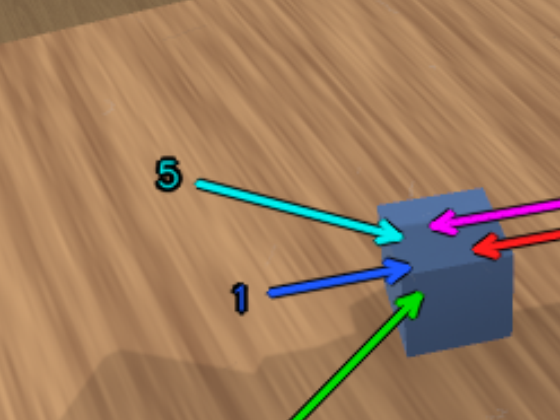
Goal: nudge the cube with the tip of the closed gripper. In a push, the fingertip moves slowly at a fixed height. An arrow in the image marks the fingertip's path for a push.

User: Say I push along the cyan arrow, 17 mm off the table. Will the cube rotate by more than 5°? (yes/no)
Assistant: yes
